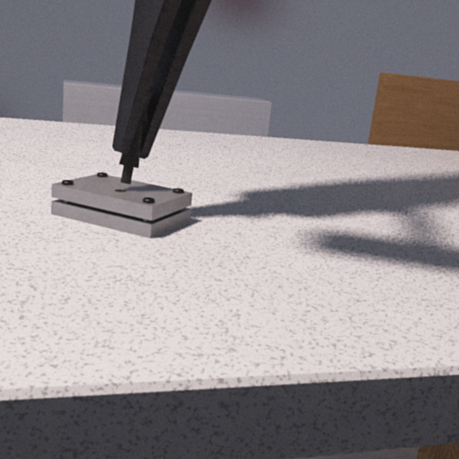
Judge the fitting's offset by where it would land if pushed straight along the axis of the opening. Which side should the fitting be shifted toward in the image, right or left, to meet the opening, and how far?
Left, 2.2 mm
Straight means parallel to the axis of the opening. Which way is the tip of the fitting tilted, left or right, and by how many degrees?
Left, 8 degrees
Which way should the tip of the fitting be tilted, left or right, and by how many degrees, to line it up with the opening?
Right, 8 degrees
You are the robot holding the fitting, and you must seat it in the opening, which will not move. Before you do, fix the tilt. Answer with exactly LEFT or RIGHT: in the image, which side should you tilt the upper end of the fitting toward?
LEFT
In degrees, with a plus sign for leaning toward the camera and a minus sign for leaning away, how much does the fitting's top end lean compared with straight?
-13°
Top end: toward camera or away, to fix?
toward
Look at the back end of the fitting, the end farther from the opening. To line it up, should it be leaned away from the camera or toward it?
Toward it
